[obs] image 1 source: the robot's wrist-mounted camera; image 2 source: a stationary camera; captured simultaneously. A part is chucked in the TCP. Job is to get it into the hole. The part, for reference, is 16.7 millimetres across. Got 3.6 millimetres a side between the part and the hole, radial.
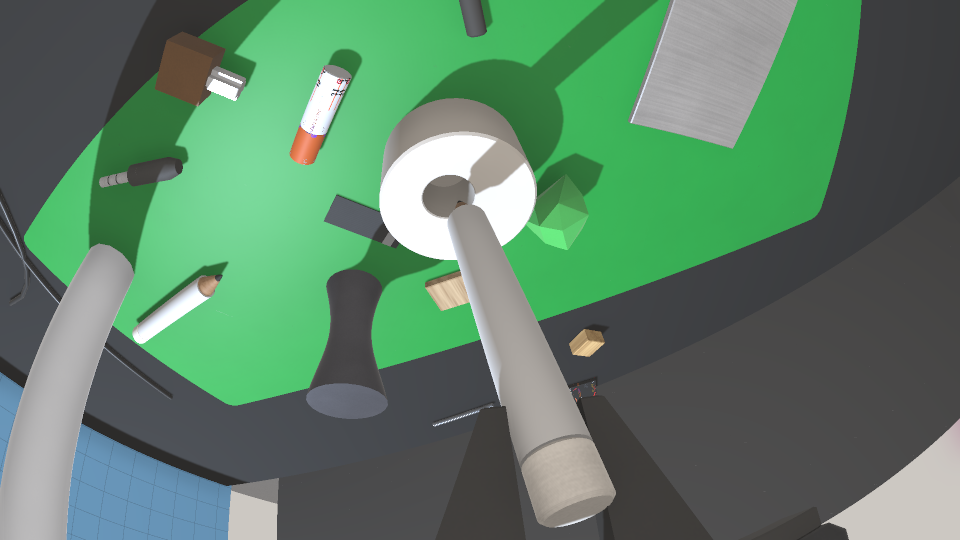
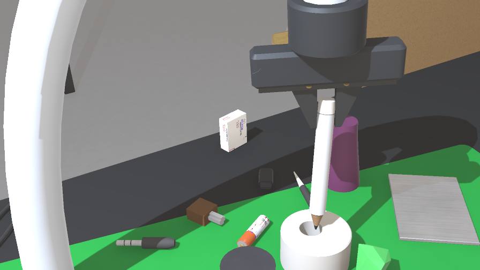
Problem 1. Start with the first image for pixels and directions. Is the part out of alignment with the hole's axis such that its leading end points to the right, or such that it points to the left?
left
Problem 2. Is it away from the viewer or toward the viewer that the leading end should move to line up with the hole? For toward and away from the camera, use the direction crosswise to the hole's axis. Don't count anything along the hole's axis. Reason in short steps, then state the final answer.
The first image: leading end at (459, 202), hole at (448, 197)
The second image: leading end at (315, 229), hole at (310, 228)
Let g be the gap along the axis, d the offset away from the first image's camera, and s the offset to the right in the first image
s ≈ 4.4 mm
In the first image it looks 2.8 mm out along the axis: 0.59 g + 0.81 d - 0.02 s = 2.8
In the second image it looks -0.9 mm out along the axis: 0.76 g - 0.63 d + 0.17 s = -0.9
Solving: g = 0.5 mm, d = 3.2 mm
Answer: toward
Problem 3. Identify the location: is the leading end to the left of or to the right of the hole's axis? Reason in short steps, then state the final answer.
Leading end at (459, 202), hole at (448, 197)
Gap along the axis ≈ 0.5 mm
Pushed straight in, it lands at (459, 201)
Its miss has a component of 9.6 px to the right
Scale that way ≈ 2.19 px/mm
Offset = 9.6 / 2.19 = 4.4 mm
Answer: right
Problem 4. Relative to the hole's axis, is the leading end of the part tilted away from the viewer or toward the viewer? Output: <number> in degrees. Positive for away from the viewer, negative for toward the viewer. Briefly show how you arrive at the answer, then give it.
If it were straight, the part would be seen about 37° from end-on
It's seen about 26° from end-on
Its tail end leans 37 - 26 = 11° toward the viewer, so its leading end points away from the viewer
Answer: 11
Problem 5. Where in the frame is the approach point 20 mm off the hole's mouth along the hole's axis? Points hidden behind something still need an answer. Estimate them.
(452, 225)
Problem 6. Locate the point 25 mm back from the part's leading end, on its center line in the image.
(469, 227)
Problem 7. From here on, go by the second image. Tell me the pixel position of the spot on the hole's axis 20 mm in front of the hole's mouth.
(311, 213)
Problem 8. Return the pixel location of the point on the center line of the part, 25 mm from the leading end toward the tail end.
(317, 207)
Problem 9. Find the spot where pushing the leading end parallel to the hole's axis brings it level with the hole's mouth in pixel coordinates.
(315, 229)
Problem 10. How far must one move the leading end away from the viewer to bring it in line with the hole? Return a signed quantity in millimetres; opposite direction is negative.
1.9
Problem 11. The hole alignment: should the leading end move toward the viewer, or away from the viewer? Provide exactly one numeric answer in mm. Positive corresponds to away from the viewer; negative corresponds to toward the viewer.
1.9
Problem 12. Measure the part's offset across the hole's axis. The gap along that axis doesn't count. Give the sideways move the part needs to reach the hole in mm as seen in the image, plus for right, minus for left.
-5.0 mm
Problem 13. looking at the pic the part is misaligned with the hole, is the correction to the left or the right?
to the left
